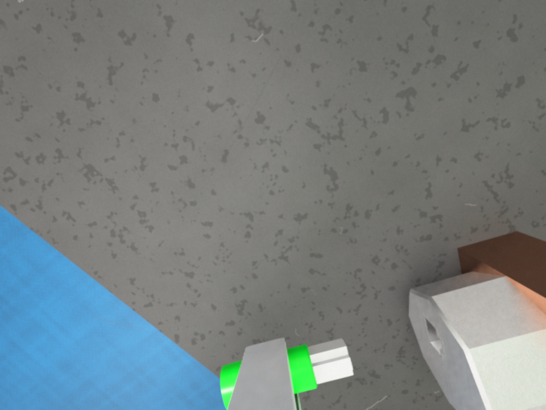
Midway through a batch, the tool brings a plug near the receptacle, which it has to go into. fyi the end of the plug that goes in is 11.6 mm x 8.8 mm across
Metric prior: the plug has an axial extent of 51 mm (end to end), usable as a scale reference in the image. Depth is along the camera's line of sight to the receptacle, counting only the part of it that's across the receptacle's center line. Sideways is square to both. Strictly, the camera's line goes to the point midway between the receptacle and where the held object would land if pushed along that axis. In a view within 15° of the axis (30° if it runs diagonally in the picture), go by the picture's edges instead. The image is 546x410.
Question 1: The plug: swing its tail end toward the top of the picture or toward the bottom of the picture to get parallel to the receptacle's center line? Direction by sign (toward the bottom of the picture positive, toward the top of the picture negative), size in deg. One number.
1
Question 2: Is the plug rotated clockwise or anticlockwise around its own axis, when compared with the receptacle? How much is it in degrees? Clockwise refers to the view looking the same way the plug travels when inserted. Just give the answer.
13 degrees anticlockwise
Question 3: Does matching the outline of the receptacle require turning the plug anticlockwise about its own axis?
No
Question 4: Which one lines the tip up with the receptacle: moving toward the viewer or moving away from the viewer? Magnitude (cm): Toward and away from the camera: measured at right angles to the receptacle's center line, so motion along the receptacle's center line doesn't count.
0.09 cm toward
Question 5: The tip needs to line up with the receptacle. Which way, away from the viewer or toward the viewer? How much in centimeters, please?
0.09 cm toward
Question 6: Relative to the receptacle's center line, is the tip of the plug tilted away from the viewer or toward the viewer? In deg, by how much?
4 degrees away
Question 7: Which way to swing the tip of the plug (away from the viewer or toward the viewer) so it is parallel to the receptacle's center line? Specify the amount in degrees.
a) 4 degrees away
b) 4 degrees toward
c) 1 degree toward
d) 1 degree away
b
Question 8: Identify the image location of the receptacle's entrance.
[432, 335]
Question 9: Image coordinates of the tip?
[347, 355]
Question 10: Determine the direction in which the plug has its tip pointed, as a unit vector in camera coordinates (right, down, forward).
[0.97, -0.24, 0.00]
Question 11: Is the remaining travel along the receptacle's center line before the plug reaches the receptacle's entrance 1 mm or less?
No
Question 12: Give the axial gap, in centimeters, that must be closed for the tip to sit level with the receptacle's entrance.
3.42 cm
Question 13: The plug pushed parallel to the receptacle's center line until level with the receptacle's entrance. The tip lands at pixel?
[431, 333]
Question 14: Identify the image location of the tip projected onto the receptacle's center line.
[348, 358]
